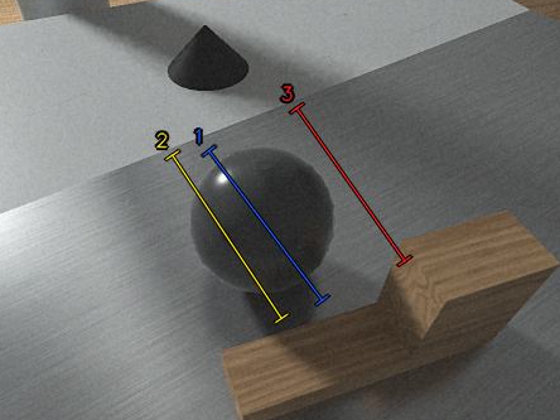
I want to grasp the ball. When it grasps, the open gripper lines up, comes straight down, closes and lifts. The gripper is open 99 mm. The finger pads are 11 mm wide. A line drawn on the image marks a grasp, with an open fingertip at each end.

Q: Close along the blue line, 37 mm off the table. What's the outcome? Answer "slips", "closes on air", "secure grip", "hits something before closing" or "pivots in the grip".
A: secure grip
